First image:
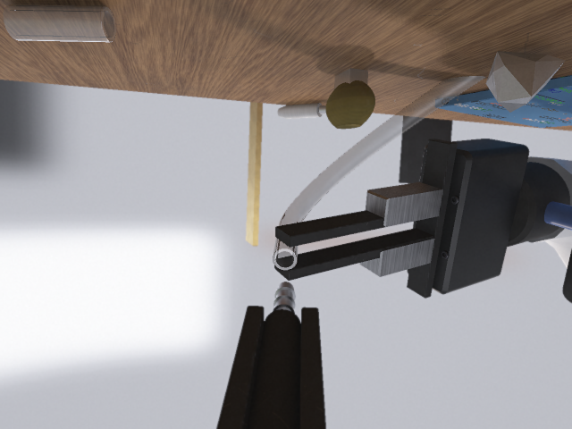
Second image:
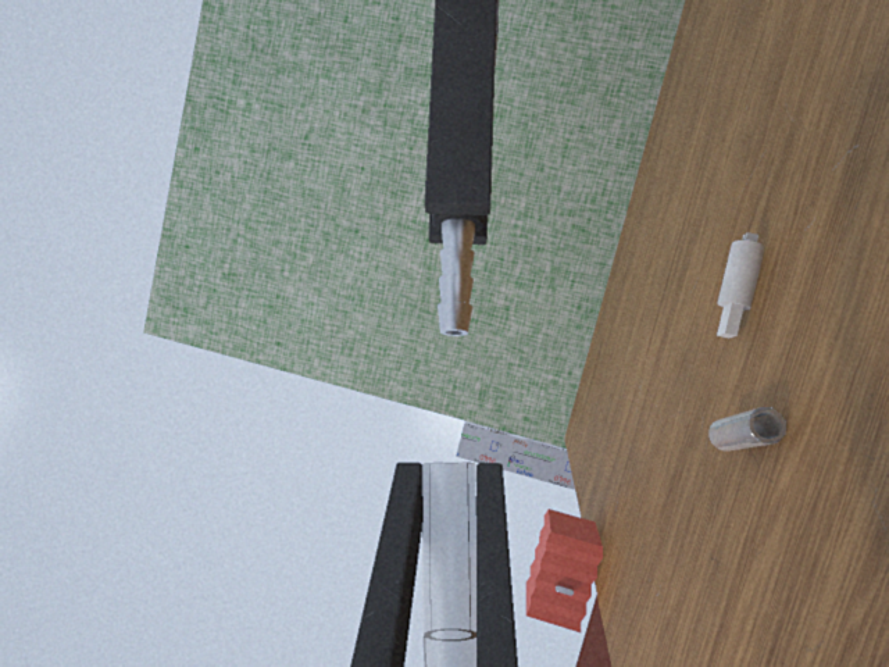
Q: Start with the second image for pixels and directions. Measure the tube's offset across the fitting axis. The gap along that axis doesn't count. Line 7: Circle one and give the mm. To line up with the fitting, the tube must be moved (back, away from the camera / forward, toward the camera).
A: Forward, toward the camera, 1.7 mm
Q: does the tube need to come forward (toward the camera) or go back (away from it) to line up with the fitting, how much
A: forward, 1.7 mm
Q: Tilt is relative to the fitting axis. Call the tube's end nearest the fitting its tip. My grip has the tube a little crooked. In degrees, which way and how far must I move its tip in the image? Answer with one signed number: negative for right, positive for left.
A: -3°
